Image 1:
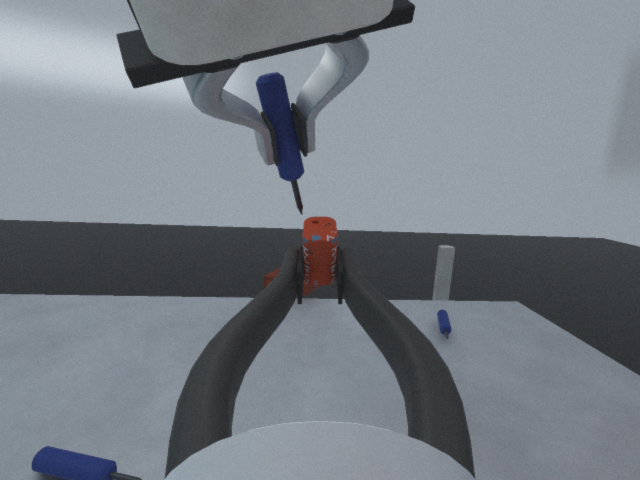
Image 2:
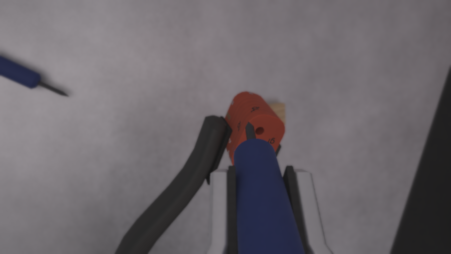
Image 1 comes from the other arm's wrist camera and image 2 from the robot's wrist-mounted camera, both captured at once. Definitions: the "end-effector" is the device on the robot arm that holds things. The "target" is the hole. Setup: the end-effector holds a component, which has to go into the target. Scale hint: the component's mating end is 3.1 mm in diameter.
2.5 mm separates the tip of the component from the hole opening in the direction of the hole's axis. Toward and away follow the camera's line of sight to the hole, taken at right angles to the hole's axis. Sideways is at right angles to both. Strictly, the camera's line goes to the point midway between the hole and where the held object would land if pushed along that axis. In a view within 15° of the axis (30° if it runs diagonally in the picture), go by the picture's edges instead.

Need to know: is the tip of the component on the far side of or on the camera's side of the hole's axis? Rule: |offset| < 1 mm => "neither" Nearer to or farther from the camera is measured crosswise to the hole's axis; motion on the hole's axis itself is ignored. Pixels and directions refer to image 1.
Far side

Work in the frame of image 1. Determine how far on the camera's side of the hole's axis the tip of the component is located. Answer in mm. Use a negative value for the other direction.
-3.4

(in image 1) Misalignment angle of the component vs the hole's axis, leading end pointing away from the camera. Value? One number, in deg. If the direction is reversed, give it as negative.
+4
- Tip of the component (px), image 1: [301, 214]
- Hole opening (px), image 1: [315, 222]
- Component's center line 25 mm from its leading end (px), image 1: [290, 168]
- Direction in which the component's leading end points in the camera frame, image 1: [0.18, 0.83, 0.53]
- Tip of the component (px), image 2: [248, 122]
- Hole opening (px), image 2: [259, 131]
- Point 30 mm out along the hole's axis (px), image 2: [291, 180]
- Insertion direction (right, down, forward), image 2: [-0.19, -0.45, 0.87]
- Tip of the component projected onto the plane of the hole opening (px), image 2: [246, 119]
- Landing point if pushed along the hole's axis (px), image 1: [302, 219]
